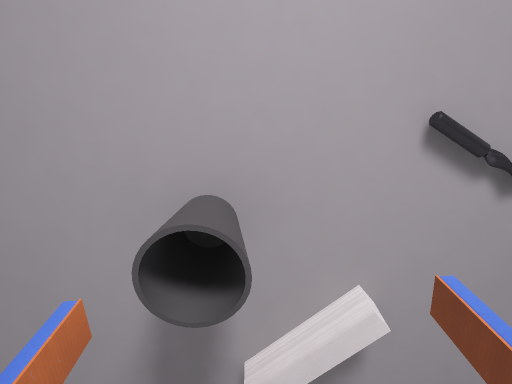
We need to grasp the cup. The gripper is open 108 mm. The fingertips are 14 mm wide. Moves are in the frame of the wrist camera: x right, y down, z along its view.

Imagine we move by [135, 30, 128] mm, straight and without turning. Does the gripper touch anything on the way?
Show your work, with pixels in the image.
Path of the gripper's tip: [260, 306] to [444, 282]
Height above the table: 146 mm to 37 mm
Nothing is in the way.
Answer: No.
